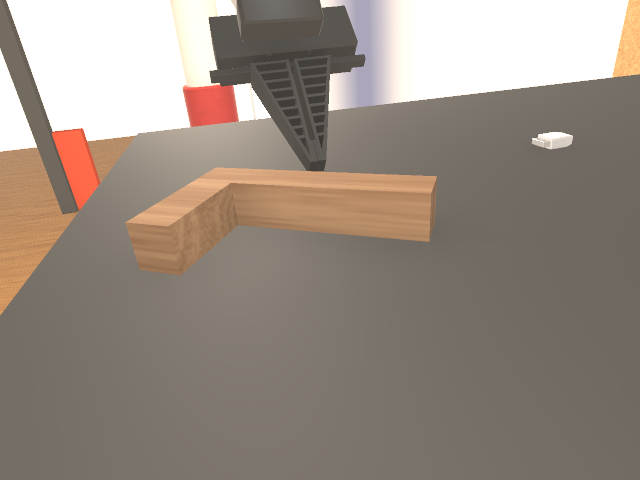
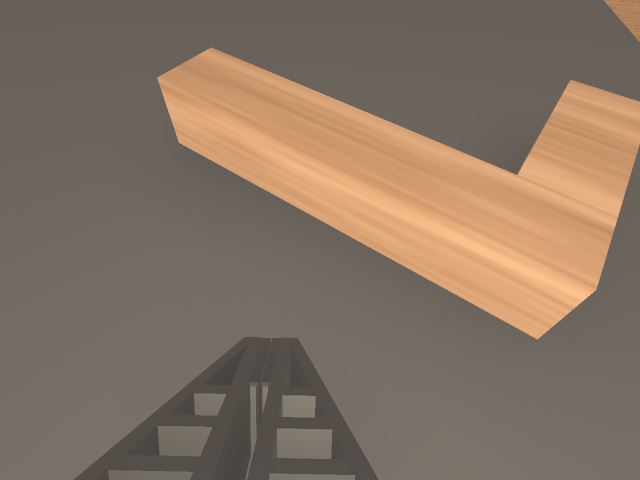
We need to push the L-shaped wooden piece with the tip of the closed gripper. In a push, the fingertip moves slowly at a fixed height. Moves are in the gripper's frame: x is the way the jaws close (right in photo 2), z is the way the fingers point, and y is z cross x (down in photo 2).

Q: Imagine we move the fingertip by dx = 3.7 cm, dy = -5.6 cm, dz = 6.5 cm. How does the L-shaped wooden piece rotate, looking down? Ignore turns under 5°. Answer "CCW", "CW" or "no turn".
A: CW

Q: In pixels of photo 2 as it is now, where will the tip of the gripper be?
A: (392, 141)

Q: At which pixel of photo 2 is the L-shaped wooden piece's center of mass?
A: (415, 171)

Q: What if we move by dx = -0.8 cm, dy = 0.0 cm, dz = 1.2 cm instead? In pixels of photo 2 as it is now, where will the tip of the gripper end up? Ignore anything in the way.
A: (247, 345)
